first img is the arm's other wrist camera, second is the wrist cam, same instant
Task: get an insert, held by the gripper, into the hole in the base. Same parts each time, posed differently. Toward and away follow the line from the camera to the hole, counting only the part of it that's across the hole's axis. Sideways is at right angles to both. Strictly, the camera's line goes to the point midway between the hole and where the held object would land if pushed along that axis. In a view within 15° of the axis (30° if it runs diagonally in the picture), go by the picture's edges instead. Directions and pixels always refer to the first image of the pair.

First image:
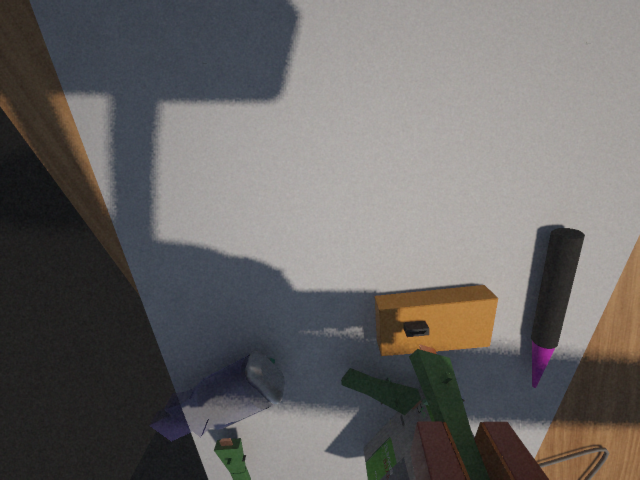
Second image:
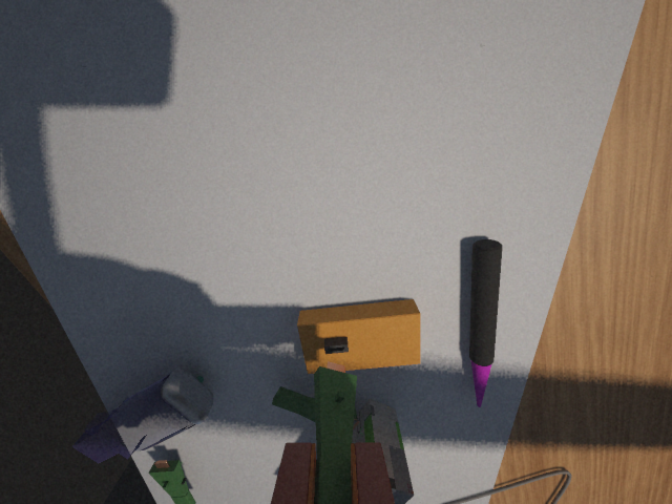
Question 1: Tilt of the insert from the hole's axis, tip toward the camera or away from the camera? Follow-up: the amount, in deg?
toward, 9.6°

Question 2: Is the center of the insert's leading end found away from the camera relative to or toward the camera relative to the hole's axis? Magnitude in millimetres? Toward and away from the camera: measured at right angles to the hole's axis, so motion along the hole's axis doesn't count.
toward, 1.5 mm

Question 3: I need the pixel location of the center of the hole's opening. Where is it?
(418, 332)

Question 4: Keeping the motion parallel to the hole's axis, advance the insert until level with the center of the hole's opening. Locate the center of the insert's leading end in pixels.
(417, 330)

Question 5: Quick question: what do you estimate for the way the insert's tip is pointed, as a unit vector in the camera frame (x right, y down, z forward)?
[0.02, -0.56, 0.82]

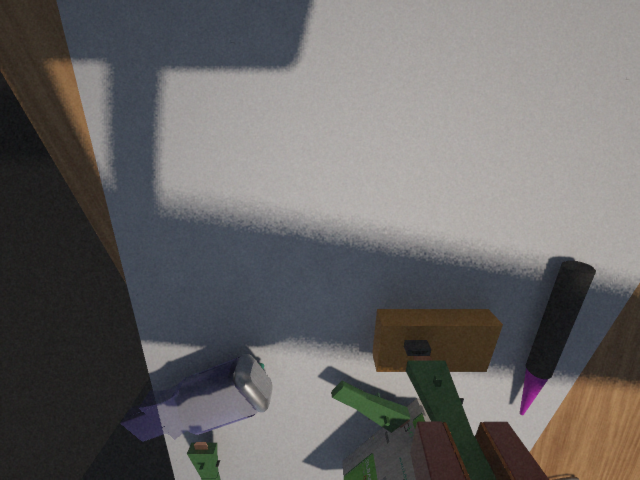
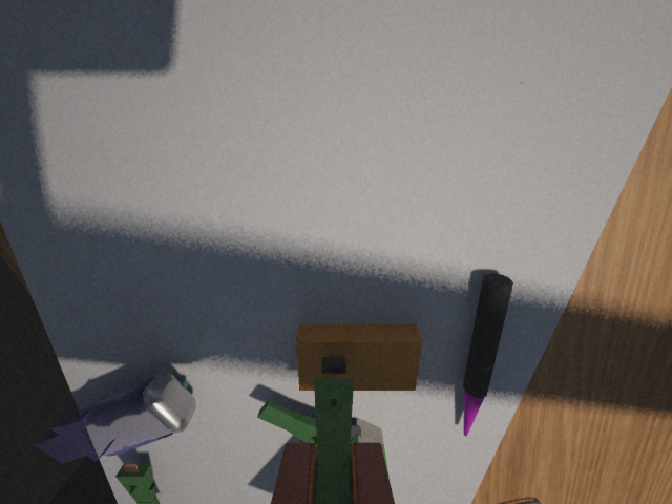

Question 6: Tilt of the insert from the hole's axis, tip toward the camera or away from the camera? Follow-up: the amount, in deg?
0.0°

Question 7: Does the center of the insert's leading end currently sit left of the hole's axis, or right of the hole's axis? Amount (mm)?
0.0 mm

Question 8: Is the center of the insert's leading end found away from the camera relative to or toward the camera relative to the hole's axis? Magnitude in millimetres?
0.0 mm

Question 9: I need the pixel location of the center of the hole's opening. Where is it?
(419, 352)

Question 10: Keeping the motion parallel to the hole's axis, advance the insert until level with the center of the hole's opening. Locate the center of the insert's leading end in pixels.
(419, 352)

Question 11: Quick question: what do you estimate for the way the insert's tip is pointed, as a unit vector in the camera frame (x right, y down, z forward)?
[0.00, -0.39, 0.92]
